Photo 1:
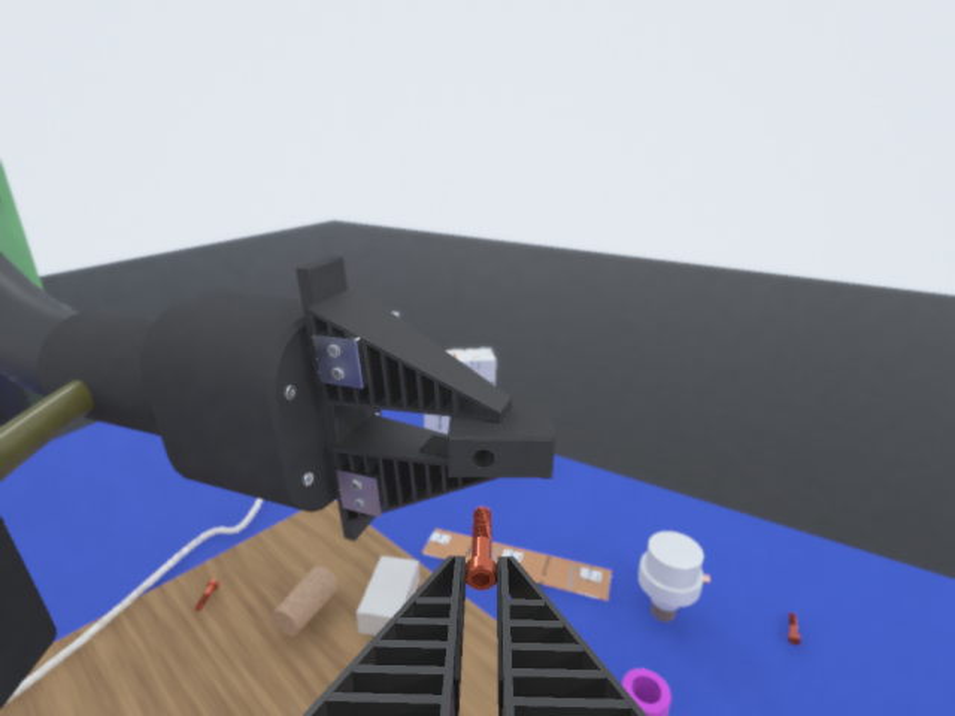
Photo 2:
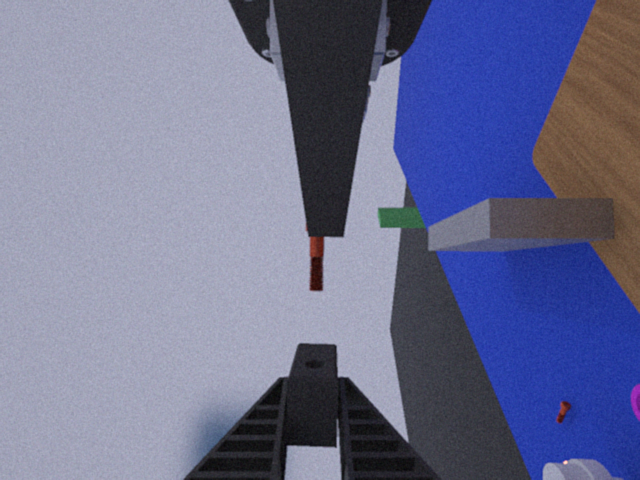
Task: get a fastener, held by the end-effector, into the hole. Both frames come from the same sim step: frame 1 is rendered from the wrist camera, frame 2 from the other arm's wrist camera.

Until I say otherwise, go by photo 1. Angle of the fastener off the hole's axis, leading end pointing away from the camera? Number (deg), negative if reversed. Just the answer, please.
0

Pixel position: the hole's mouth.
(483, 459)

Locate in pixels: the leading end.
(482, 513)

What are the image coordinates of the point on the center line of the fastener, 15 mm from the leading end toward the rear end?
(481, 554)

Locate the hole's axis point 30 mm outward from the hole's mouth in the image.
(482, 526)

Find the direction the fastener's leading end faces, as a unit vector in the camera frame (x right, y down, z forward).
[0.03, -0.42, 0.91]

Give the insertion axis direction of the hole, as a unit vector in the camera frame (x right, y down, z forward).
[0.03, -0.42, 0.91]

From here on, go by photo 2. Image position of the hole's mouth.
(315, 363)

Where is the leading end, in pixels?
(316, 290)

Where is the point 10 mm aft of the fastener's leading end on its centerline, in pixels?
(316, 260)

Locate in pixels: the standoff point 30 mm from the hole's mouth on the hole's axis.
(316, 274)

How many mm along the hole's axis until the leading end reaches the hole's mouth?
24.8 mm

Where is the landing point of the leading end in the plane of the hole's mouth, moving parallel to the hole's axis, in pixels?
(315, 363)

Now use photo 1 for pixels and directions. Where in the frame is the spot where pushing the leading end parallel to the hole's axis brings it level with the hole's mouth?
(483, 459)

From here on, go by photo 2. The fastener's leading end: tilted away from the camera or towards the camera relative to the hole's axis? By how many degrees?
0°
